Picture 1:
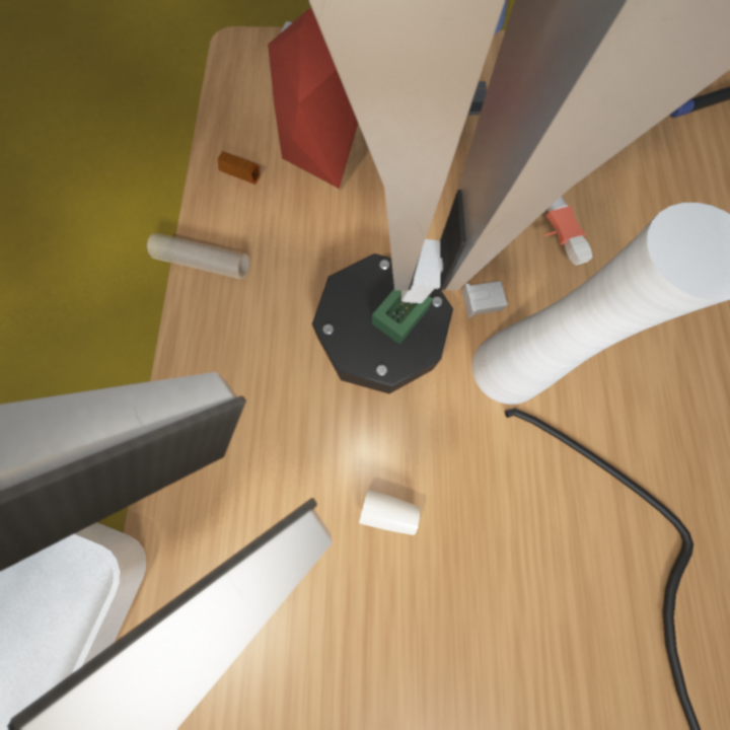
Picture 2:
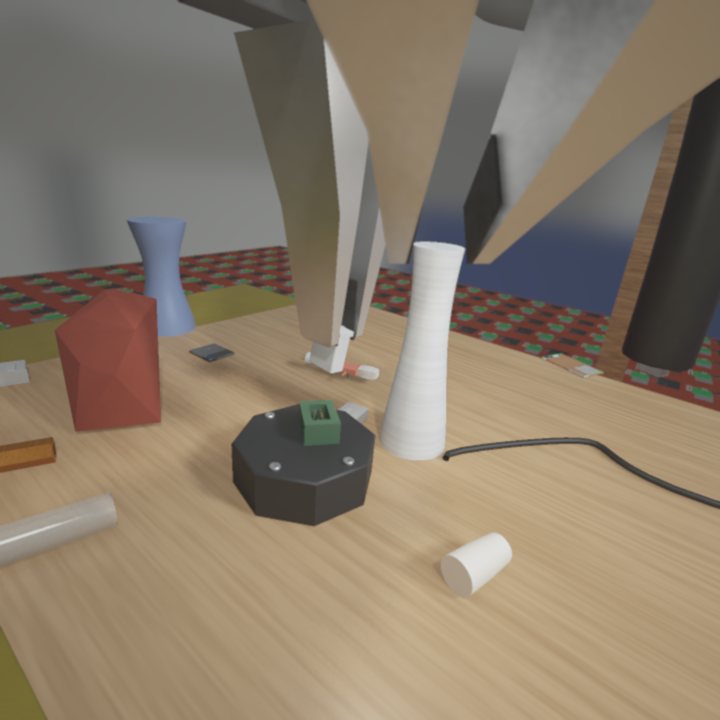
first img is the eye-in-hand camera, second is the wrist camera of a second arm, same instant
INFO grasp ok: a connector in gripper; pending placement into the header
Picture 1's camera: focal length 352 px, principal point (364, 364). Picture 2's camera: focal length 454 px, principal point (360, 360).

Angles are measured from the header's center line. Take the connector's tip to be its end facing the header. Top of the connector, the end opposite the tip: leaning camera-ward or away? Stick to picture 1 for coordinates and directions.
Camera-ward

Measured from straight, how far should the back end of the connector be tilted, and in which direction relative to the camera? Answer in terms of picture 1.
3°, away from the camera

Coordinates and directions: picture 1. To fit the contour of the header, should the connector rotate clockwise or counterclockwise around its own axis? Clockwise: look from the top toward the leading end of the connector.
Clockwise

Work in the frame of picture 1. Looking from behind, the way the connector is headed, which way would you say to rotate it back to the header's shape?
Clockwise.

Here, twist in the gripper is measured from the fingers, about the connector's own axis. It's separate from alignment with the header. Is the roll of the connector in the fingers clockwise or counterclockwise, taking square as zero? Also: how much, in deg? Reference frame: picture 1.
Clockwise, 2 deg

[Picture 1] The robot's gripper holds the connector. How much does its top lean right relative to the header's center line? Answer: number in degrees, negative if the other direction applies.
+8
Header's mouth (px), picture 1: (402, 306)
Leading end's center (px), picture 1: (412, 284)
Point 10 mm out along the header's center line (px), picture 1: (405, 297)
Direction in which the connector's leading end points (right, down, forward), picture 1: [-0.12, 0.15, 0.98]
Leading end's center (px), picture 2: (325, 366)
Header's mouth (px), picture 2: (319, 411)
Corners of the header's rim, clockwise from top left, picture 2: (308, 404), (326, 403), (331, 419), (312, 420)
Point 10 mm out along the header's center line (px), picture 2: (320, 393)
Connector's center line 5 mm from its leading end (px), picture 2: (327, 356)
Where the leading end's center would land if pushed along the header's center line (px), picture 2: (323, 412)
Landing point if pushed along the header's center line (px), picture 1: (405, 309)
